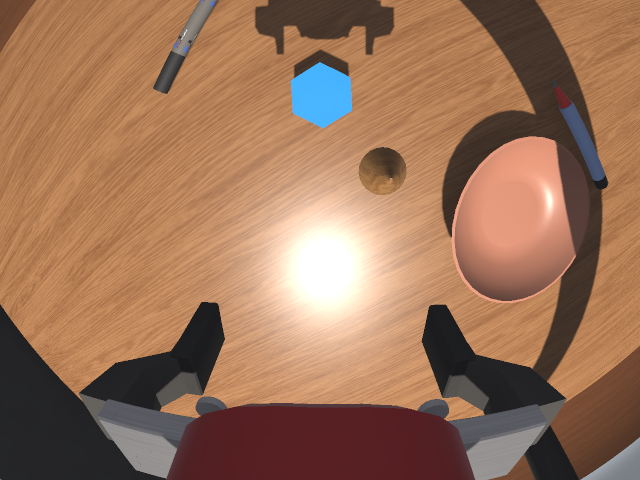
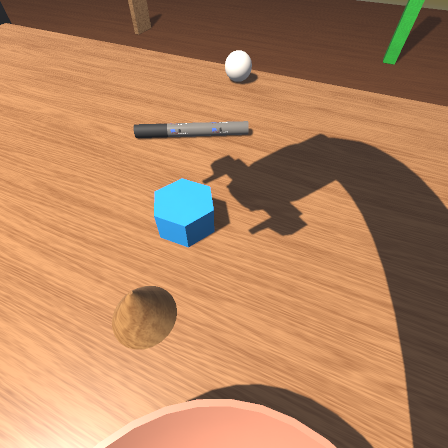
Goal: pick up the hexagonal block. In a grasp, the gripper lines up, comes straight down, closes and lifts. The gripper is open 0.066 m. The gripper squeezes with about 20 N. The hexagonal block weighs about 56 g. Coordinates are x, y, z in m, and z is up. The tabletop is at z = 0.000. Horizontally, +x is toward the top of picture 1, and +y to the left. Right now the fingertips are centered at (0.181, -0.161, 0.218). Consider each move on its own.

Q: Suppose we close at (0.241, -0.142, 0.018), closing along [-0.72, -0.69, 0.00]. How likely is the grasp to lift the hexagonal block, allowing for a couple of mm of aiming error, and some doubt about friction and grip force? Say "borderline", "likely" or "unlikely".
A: unlikely

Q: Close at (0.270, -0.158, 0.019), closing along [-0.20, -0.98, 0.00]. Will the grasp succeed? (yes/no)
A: yes

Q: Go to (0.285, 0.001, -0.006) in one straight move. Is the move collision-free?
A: No.

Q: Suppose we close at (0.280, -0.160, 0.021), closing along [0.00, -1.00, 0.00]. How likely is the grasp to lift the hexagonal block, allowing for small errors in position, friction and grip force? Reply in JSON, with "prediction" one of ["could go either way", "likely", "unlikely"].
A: {"prediction": "likely"}

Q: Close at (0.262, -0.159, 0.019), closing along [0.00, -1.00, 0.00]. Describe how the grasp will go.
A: It's held firmly, and lifts cleanly.

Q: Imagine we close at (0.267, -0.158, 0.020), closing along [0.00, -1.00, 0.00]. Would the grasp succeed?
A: Yes.
